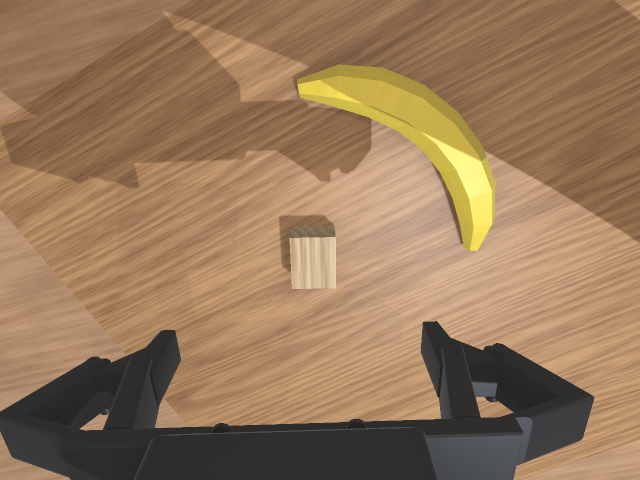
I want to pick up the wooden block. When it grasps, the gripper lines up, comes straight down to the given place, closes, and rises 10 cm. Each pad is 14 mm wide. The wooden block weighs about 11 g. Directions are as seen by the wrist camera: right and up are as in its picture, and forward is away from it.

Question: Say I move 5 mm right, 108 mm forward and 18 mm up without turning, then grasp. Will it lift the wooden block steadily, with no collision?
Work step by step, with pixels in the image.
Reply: Open fingertips: (243, 275) and (388, 270)
Their height above the table: 4 mm
Way in: clear.
The fingers overlap it by 16 mm from their tips.
Width at the pads: 26 mm
Once gripped, the pads press on it head-on.
Weight: about 11 g
Center of mass: (313, 256), 14 mm horizontally from the middle of where it's gripped
The pads can hold that.
Answer: Yes.
